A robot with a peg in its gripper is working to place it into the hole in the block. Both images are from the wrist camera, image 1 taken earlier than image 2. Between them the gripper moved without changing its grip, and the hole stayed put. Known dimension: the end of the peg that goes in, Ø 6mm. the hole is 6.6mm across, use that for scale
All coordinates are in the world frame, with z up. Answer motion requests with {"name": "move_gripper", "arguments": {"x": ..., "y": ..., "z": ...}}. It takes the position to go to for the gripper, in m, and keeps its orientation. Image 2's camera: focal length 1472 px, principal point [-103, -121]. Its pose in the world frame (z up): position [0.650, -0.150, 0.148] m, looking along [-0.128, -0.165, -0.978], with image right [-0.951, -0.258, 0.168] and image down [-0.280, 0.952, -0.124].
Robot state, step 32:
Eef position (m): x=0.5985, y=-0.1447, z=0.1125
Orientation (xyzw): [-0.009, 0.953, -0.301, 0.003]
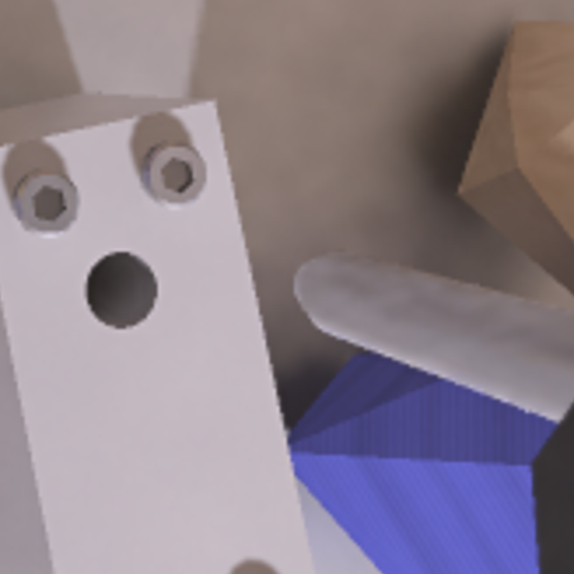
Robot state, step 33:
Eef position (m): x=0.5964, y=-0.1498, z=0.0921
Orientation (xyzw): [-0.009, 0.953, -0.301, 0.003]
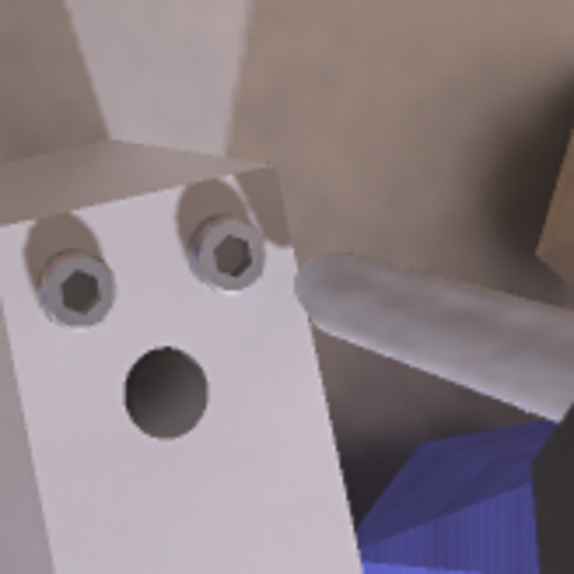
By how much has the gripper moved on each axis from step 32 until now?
x=-0.0021, y=-0.0051, z=-0.0204
